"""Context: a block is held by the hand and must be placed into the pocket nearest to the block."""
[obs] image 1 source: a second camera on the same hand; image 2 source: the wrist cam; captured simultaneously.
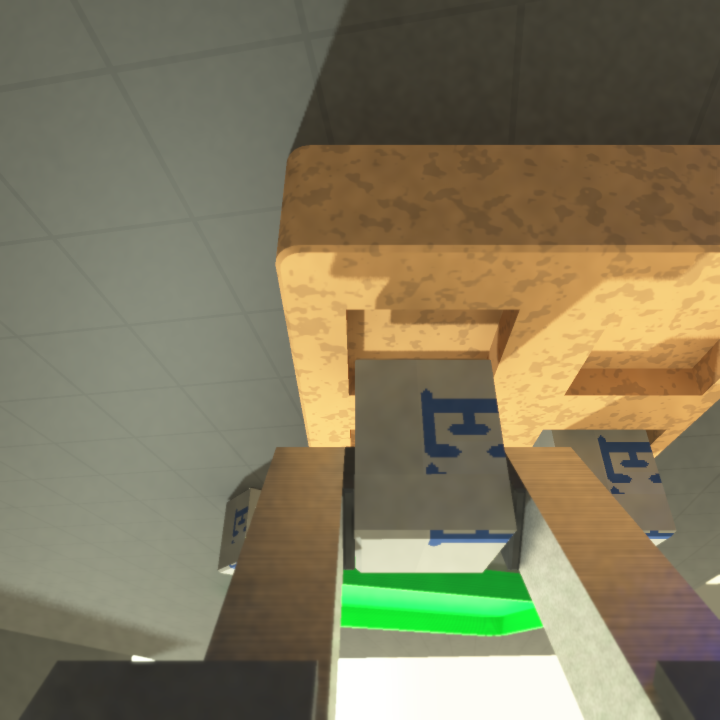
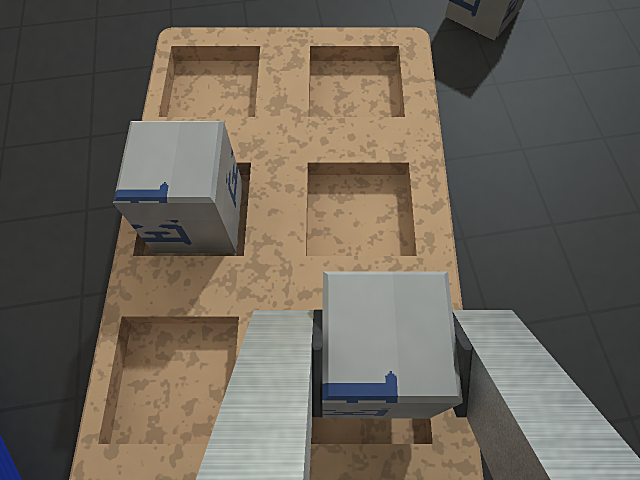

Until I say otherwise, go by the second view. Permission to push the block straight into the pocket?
Yes. It's lined up and straight, so push it straight in.
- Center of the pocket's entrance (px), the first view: [424, 357]
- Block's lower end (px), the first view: [416, 388]
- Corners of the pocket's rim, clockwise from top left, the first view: [345, 309], [520, 309], [486, 395], [348, 395]
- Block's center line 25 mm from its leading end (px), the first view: [425, 527]
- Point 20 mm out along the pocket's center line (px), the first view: [432, 458]
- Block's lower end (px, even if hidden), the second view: [374, 365]
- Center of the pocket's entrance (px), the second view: [365, 376]
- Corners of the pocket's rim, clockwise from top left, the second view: [304, 316], [421, 316], [432, 443], [301, 443]
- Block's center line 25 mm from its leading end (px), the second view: [386, 338]
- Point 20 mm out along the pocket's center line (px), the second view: [372, 359]
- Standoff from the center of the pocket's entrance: 5.9 mm
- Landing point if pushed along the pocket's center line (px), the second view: [371, 370]
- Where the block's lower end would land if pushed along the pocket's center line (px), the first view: [415, 361]
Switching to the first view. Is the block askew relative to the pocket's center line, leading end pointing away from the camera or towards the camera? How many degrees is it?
0 degrees
